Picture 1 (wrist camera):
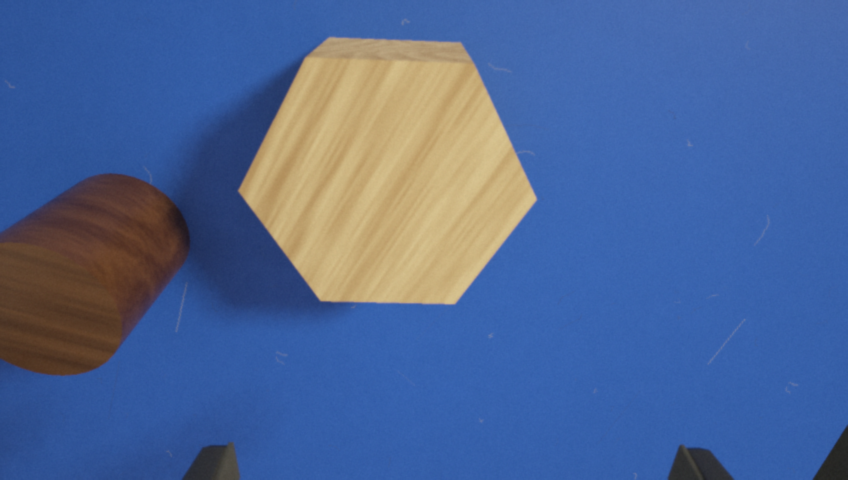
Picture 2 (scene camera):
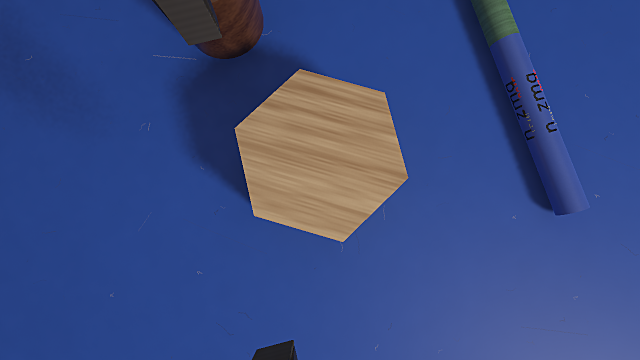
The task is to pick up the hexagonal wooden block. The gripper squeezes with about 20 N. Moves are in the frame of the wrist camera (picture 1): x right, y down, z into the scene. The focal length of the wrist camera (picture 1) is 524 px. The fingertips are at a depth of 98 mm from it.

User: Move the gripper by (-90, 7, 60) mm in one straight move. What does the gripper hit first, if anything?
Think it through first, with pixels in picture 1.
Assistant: Path of the gripper's tip: (457, 460) to (149, 399)
Height above the table: 105 mm to 54 mm
Nothing is in the way.
Answer: Nothing
